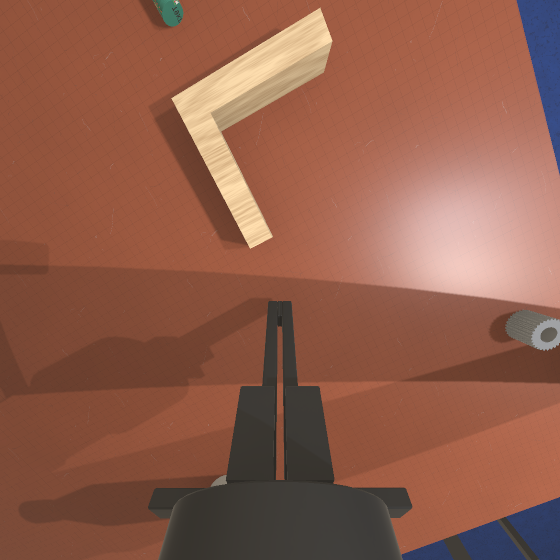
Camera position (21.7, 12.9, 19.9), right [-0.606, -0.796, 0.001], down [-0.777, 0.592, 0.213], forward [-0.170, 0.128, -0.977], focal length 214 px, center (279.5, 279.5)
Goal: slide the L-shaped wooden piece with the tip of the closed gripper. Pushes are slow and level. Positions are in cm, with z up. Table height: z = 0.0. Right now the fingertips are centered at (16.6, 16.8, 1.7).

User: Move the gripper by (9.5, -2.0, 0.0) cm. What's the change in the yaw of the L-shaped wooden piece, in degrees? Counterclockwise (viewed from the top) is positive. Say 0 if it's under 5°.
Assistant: -12
